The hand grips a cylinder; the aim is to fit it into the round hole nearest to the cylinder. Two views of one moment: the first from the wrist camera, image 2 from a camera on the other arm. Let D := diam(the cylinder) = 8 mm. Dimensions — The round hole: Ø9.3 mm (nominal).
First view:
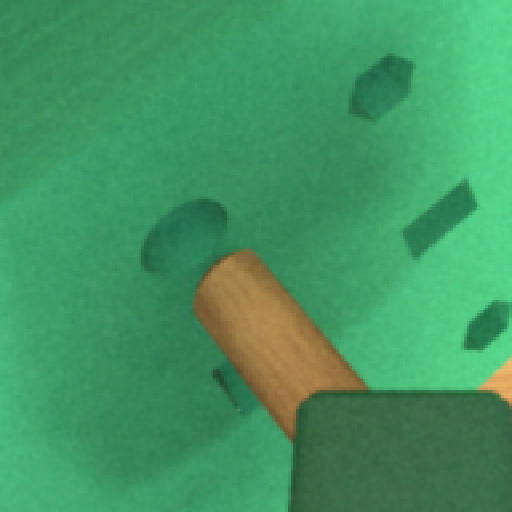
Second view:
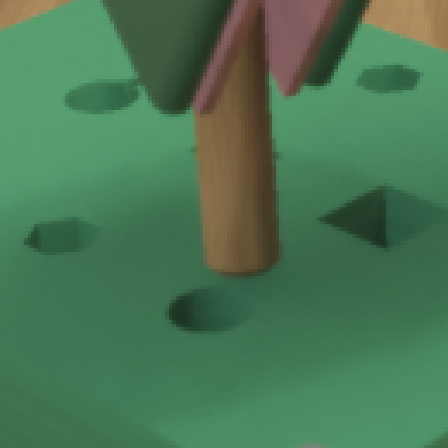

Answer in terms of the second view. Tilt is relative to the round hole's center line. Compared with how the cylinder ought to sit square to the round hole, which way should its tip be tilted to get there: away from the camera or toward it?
Away from the camera

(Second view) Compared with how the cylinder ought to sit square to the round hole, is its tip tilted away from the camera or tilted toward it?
Toward it

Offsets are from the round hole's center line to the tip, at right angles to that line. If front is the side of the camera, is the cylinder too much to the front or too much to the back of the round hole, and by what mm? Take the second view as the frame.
Too much to the back, 4 mm.

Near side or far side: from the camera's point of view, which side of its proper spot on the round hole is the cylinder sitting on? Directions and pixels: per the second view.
Far side

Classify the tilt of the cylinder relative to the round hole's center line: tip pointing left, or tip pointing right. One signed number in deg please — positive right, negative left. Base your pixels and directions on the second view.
-1

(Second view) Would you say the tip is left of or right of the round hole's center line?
Right

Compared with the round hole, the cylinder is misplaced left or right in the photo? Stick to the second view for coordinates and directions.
Right

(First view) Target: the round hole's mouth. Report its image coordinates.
[184, 238]

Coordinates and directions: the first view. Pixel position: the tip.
[220, 277]

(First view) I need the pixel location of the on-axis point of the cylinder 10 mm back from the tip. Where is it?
[279, 350]

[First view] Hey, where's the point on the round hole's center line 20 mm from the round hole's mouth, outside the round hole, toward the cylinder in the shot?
[273, 403]

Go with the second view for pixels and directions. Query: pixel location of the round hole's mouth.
[211, 309]

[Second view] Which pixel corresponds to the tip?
[244, 268]

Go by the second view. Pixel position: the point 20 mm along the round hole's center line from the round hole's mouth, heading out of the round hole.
[194, 137]

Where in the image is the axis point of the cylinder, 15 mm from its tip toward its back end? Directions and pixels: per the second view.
[233, 131]

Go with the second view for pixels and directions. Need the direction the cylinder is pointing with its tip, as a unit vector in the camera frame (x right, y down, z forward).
[0.06, 0.93, 0.36]

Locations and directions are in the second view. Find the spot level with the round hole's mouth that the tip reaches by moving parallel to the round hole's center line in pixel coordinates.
[245, 285]

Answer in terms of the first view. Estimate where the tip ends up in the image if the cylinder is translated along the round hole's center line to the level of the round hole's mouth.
[211, 261]

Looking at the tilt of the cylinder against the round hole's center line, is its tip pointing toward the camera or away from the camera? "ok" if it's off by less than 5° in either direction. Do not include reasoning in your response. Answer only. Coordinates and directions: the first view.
Toward

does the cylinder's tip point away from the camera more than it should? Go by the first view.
no
